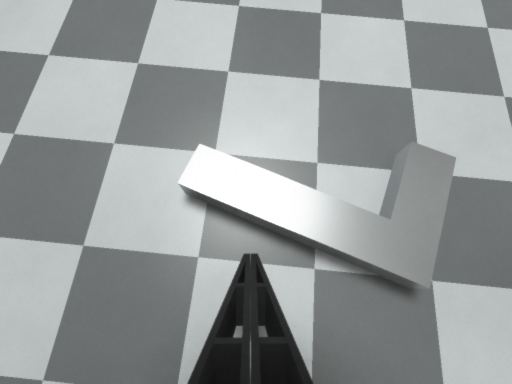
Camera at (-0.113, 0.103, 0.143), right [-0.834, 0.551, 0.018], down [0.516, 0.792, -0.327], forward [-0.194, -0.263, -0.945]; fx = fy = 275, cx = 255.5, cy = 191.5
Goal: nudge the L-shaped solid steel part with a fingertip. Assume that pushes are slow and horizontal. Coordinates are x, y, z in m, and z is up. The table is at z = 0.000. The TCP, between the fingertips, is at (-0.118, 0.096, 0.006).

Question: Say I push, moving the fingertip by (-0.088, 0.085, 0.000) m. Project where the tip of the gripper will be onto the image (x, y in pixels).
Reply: (511, 317)

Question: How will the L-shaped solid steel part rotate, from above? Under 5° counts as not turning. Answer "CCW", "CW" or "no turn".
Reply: no turn
